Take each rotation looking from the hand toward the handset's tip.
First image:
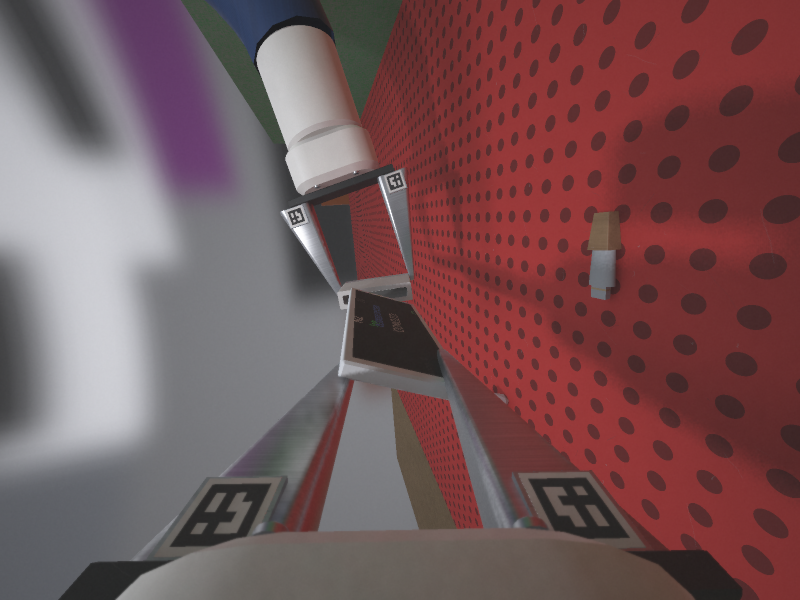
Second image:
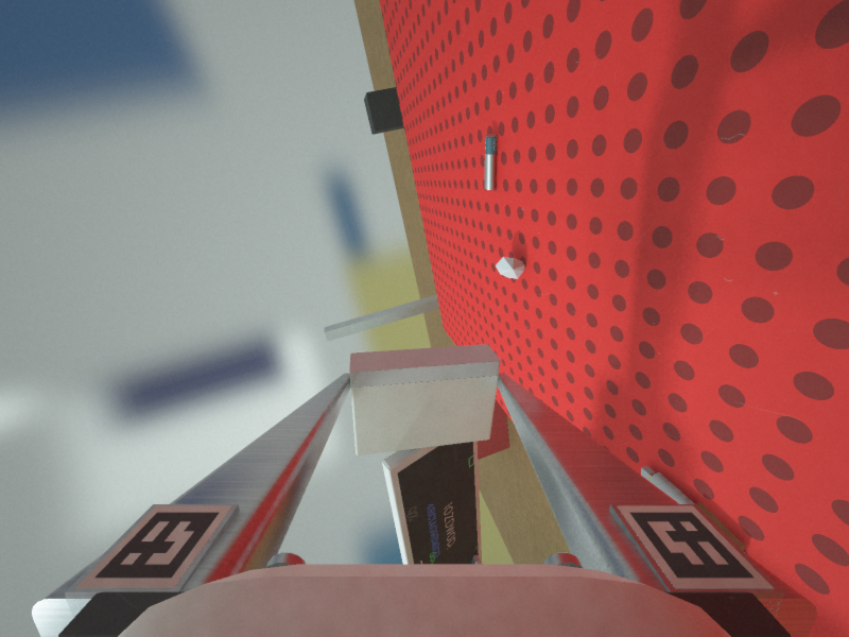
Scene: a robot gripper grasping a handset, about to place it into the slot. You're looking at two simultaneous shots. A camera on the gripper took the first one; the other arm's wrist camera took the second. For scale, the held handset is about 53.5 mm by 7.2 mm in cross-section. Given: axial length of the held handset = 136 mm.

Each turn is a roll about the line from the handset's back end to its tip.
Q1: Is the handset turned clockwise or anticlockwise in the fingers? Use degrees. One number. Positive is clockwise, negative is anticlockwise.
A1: 18
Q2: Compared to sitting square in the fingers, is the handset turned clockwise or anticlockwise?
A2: clockwise
